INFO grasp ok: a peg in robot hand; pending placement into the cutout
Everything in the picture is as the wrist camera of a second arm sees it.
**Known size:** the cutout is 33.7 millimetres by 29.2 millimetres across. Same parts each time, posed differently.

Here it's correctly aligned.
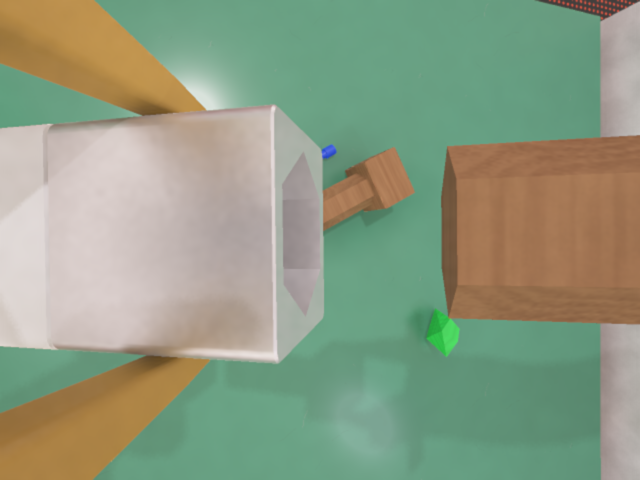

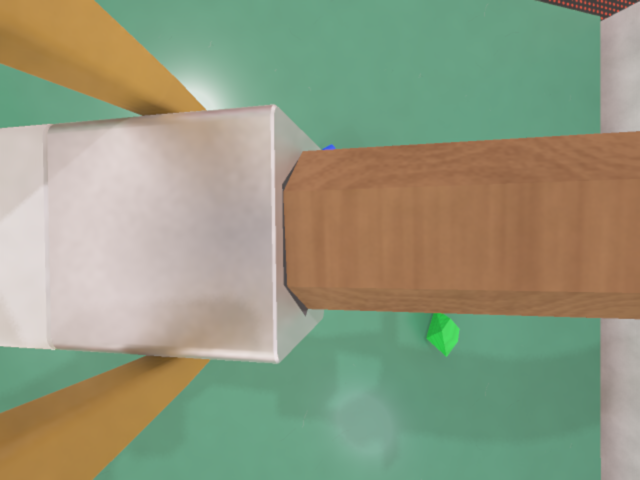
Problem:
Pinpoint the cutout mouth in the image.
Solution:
(304, 234)
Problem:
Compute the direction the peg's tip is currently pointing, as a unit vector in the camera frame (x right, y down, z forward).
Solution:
[-0.98, 0.01, 0.22]

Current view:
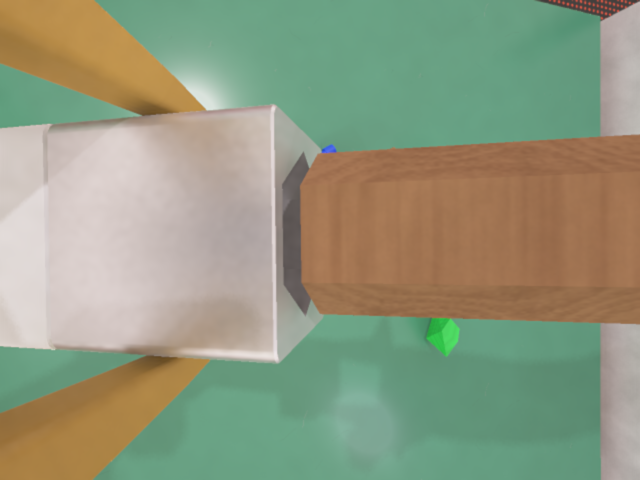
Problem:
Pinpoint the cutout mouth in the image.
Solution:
(304, 234)
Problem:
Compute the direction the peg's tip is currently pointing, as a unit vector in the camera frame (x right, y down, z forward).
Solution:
[-0.98, 0.01, 0.22]

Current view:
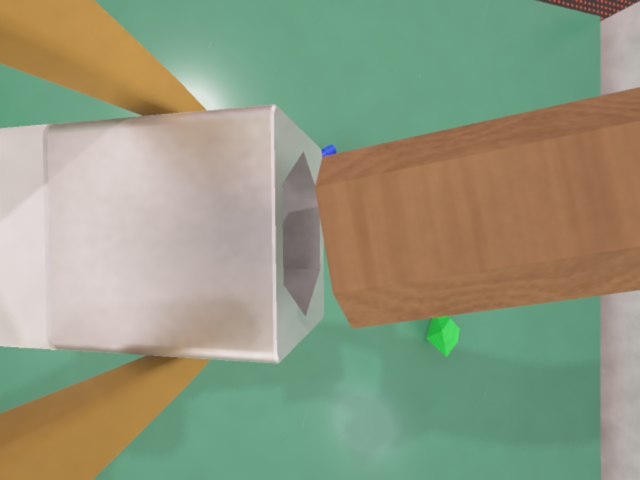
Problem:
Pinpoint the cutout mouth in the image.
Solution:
(304, 234)
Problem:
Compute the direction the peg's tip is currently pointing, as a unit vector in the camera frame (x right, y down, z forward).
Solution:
[-0.97, 0.17, 0.19]
